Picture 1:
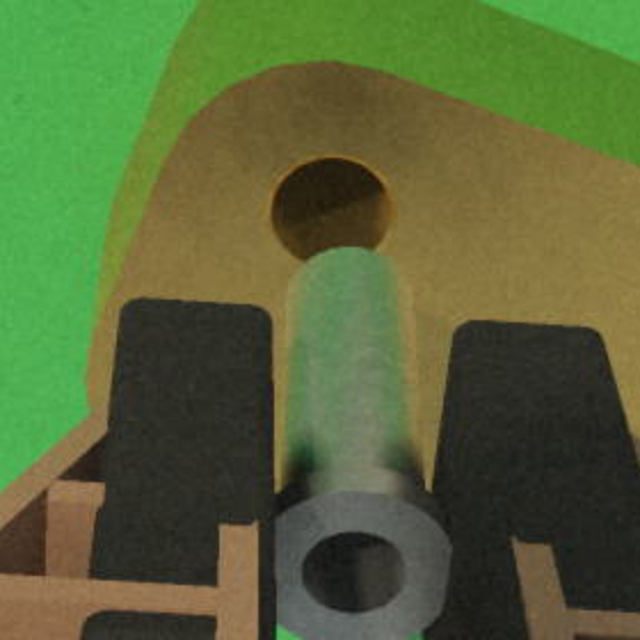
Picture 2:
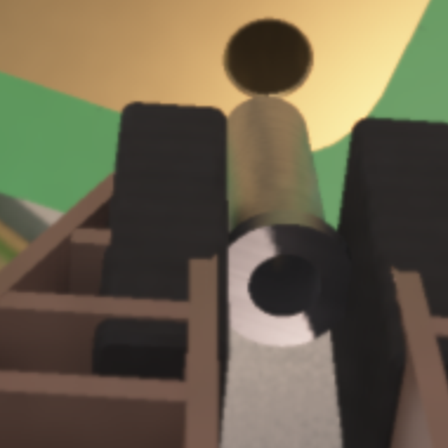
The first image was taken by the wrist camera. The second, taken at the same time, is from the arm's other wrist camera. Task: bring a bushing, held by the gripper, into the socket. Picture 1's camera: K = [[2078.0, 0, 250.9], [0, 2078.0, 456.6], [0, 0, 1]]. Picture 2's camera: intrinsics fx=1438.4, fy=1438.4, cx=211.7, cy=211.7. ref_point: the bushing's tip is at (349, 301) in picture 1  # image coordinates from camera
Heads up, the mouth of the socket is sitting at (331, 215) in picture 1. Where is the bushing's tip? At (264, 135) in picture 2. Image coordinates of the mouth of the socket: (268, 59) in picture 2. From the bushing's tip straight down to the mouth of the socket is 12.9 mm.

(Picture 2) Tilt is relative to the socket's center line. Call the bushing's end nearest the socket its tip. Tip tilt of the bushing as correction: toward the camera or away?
As correction, the tip should be tilted 4° toward the camera.
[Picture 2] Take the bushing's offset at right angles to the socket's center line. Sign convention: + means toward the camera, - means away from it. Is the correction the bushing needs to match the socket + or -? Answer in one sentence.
The correction is +.
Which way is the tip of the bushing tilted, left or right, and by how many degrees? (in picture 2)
Left, 2 degrees
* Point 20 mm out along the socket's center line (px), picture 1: (341, 374)
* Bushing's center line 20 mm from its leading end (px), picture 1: (353, 515)
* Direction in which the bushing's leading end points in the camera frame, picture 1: [0.03, -0.59, 0.81]
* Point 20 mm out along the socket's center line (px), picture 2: (275, 171)
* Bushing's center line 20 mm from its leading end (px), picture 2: (280, 254)
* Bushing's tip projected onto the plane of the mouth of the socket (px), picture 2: (260, 67)
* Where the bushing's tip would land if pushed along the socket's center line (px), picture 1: (342, 204)
